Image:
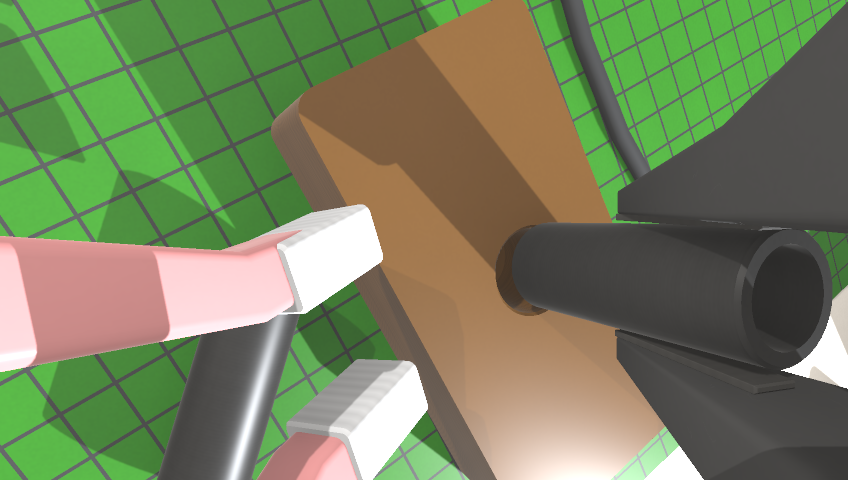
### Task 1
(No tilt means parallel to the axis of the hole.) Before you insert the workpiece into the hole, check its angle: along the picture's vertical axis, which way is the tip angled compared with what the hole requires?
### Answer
Down

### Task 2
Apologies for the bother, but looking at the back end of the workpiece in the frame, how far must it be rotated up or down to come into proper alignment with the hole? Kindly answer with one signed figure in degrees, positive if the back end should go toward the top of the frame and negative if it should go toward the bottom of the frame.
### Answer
-2°

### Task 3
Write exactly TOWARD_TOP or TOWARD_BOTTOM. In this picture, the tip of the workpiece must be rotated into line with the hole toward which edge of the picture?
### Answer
TOWARD_TOP

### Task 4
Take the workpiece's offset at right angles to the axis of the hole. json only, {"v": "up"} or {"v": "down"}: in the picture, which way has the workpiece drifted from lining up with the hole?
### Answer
{"v": "up"}

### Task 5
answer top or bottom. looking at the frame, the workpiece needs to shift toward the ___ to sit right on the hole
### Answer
bottom

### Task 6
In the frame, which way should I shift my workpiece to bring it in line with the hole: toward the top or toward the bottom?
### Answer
bottom

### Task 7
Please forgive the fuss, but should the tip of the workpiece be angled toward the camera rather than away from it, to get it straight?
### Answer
Yes

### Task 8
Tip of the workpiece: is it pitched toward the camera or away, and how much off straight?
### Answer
Away, 3°

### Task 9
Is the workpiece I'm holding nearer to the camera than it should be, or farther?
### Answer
It's farther than it should be.
